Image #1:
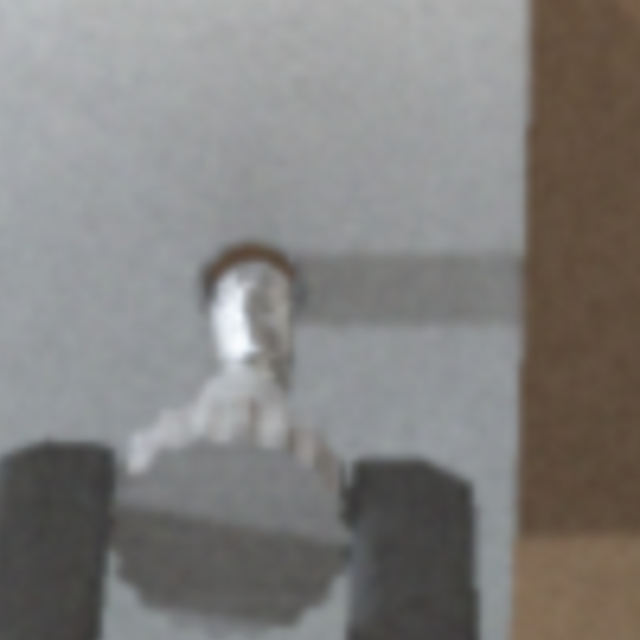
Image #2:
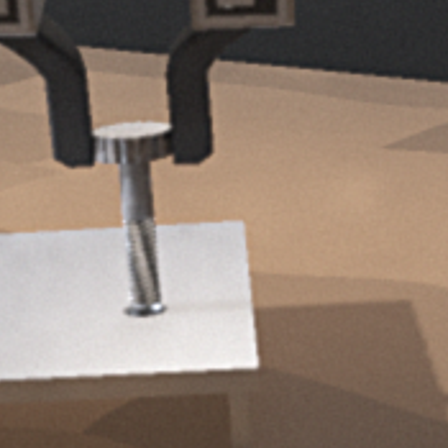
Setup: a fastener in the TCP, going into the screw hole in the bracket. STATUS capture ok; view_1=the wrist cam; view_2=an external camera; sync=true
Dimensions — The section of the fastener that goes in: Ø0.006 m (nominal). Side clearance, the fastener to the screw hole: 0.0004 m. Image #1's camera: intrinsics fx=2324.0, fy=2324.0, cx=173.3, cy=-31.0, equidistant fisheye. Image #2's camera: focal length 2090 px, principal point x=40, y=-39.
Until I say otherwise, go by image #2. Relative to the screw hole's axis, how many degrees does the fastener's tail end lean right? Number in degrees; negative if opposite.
-1
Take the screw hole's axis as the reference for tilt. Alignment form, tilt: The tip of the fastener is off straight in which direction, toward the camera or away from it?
The tip is off straight by 3° toward the camera.
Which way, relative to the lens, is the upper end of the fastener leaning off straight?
Away from the lens
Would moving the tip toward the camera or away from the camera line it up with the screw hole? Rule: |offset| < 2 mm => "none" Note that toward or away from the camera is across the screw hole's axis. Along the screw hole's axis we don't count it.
none
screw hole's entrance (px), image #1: x=252, y=290
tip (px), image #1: x=255, y=298
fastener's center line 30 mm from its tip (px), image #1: x=230, y=523
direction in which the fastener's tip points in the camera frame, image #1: [0.08, -0.32, 0.94]
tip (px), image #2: x=145, y=303
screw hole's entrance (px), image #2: x=144, y=309
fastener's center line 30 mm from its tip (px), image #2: x=132, y=140
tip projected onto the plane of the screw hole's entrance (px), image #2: x=146, y=309
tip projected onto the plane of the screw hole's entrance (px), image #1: x=255, y=289
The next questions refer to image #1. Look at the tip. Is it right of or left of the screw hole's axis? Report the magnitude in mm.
right, 0.3 mm
